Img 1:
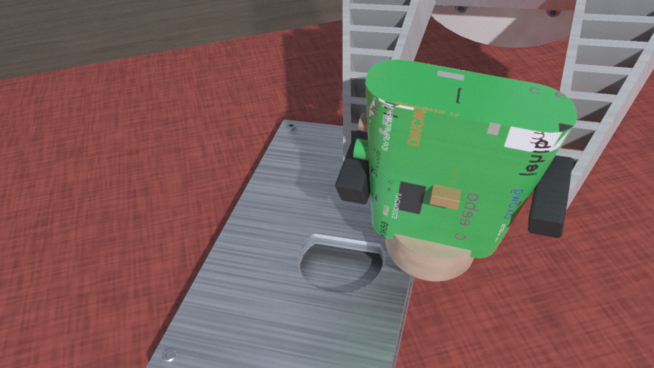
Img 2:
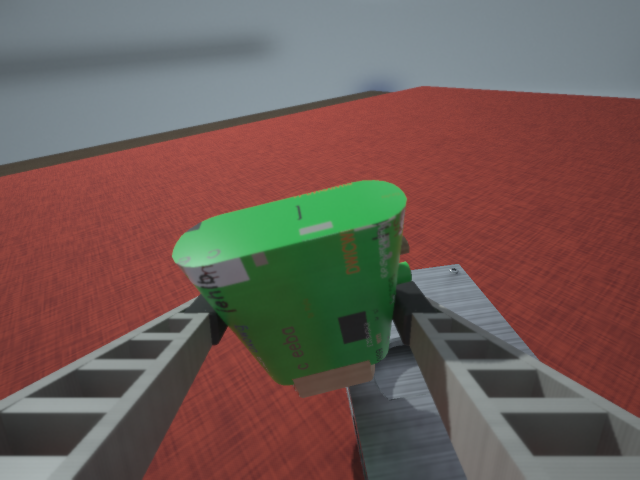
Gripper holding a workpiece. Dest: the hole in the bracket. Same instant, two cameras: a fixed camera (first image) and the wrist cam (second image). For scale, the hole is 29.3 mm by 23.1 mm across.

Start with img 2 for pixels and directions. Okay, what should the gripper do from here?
Tilt the workpiece's top 7 degrees to the right and 2 degrees further from the camera, pivoting on its tip. Move the workpiece 28.2 mm to the right and 10.0 mm further from the camera. Then guide it straight in.
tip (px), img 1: (429, 247)
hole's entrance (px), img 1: (340, 257)
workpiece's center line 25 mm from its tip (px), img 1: (443, 192)
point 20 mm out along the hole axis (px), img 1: (337, 216)
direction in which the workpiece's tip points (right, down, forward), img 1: [-0.06, 0.73, 0.68]
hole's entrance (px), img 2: (413, 370)
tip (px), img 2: (332, 367)
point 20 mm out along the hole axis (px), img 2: (419, 334)
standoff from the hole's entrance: 10.7 mm
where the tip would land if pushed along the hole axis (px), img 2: (334, 385)
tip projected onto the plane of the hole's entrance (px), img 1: (427, 269)

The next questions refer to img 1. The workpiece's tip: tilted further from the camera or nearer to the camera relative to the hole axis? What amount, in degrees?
further, 1 degree
